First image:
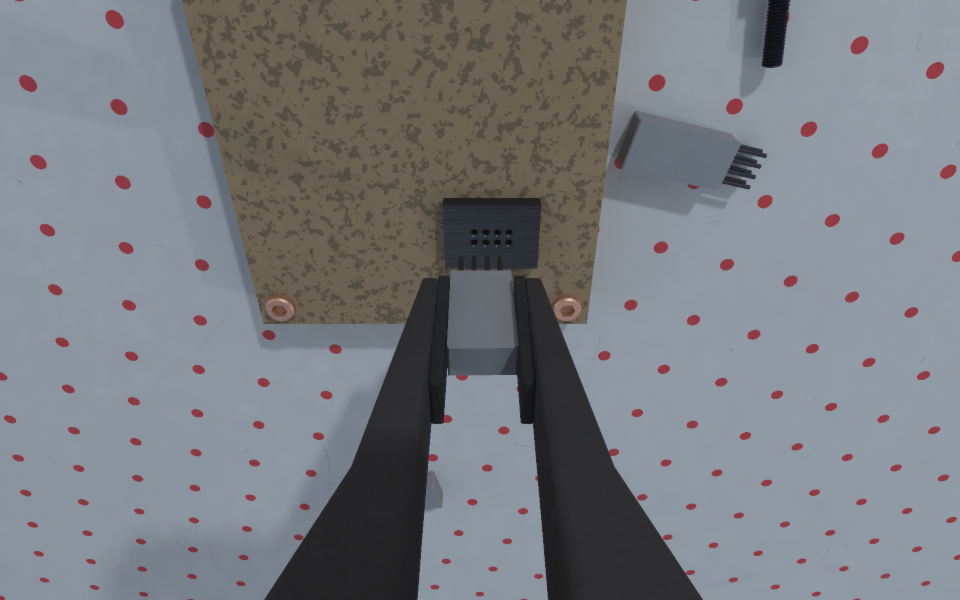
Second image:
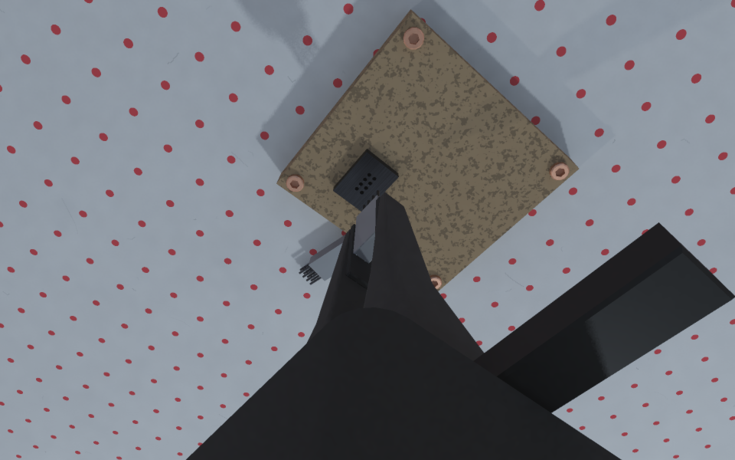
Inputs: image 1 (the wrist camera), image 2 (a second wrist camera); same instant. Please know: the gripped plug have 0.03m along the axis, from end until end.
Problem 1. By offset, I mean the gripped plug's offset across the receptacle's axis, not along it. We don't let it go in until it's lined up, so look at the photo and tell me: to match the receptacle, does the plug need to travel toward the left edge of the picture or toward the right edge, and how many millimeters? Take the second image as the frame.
Toward the left edge, 3 mm
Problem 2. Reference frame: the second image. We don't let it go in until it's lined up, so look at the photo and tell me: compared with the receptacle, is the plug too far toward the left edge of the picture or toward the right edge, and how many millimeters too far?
Toward the right edge, 3 mm
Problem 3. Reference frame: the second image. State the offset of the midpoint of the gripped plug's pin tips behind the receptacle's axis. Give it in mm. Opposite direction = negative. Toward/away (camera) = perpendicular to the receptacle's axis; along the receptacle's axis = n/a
-1
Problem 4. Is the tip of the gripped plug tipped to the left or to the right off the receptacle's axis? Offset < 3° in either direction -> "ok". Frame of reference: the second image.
ok
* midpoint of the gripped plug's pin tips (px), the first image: (480, 263)
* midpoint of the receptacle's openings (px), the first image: (491, 237)
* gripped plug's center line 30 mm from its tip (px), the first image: (482, 361)
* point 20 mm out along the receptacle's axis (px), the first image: (493, 289)
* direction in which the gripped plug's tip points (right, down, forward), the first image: [-0.01, -0.56, 0.83]
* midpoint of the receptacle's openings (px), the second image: (365, 184)
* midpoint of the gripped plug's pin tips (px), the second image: (373, 200)
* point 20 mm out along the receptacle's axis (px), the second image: (363, 208)
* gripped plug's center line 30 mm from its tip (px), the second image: (372, 247)
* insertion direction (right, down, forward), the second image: [0.03, -0.51, 0.86]
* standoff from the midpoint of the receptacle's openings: 15 mm
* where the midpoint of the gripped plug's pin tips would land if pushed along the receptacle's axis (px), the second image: (374, 183)
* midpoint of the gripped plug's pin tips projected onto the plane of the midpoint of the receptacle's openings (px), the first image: (480, 228)
